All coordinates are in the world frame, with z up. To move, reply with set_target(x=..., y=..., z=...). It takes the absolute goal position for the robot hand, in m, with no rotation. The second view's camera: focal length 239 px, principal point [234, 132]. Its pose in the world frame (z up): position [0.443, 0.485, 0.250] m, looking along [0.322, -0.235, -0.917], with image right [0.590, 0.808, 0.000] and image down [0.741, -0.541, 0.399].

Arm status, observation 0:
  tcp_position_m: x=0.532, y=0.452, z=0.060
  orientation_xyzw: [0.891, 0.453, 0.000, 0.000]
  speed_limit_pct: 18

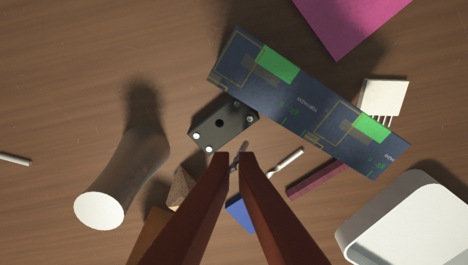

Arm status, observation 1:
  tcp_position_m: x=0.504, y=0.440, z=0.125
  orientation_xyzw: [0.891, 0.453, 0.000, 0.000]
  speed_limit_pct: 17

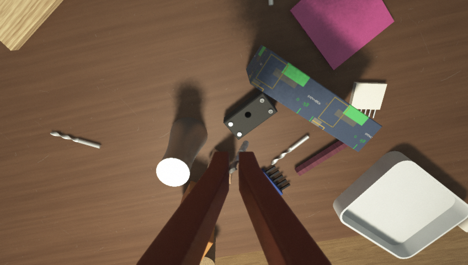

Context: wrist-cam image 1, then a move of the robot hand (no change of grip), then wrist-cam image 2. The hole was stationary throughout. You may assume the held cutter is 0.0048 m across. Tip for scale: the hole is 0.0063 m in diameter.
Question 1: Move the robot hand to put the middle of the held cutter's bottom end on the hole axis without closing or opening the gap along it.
set_target(x=0.507, y=0.444, z=0.125)
